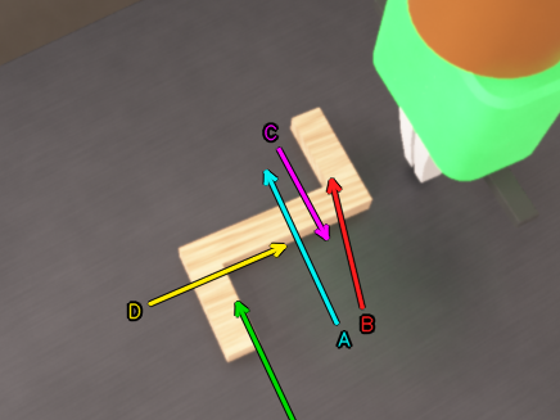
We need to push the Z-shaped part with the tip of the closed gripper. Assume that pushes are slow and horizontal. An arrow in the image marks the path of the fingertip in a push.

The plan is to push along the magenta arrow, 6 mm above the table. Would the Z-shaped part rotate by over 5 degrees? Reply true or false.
true
